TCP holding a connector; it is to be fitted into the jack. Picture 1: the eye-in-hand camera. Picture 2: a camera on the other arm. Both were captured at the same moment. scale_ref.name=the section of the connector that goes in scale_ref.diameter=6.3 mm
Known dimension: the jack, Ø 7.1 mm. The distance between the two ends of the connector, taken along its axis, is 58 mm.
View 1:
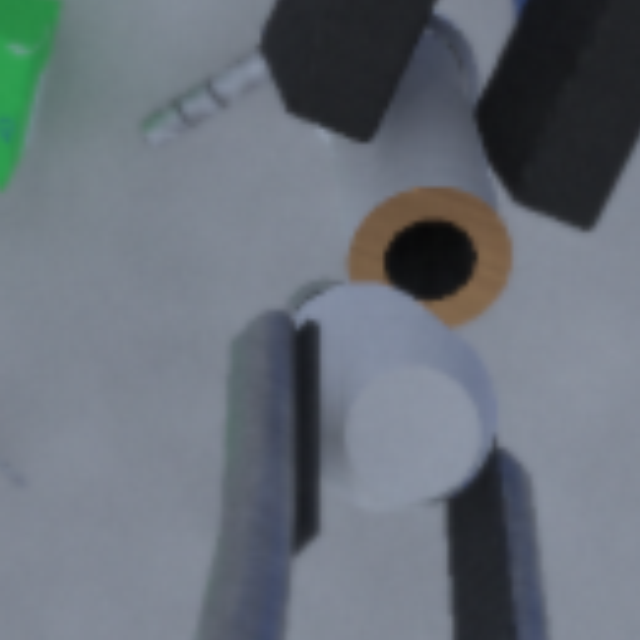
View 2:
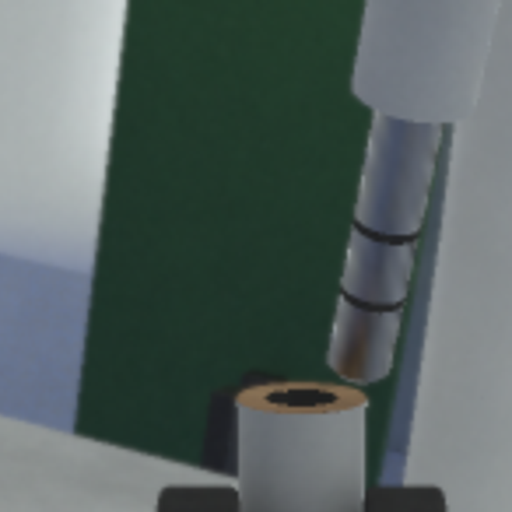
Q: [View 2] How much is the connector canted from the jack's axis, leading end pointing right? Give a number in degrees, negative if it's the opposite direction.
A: -9
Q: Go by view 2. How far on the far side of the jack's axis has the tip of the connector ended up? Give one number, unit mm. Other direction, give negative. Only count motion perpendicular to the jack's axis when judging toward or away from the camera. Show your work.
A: View 2: leading end at x=357, y=370, jack at x=301, y=398
View 1: leading end at x=323, y=319, jack at x=430, y=260
Let g be the gap along the axis, d the offset away from view 2's camera, and s the offset to the right in view 2
s ≈ 5.4 mm
In view 2 it looks 2.7 mm out along the axis: 0.97 g + 0.24 d = 2.7
In view 1 it looks -8.9 mm across the axis (right is positive): -0.62 d - 0.78 s = -8.9
Solving: g = 0.9 mm, d = 7.6 mm
Answer: 7.6
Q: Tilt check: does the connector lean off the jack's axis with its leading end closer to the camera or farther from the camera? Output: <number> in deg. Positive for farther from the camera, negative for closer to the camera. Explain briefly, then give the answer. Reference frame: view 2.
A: If it were straight, the connector would be seen about 77° from end-on
It's seen about 56° from end-on
Its back end leans 77 - 56 = 21° closer to the camera, so its leading end points farther from the camera
Answer: 21
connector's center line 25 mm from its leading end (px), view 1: x=354, y=359
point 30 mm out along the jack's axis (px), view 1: x=478, y=474
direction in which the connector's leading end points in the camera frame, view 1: [-0.08, -0.09, 0.99]
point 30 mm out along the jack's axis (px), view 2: x=301, y=77
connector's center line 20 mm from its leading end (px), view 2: x=393, y=194
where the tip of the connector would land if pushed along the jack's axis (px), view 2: x=357, y=380
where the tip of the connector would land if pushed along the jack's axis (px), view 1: x=322, y=313
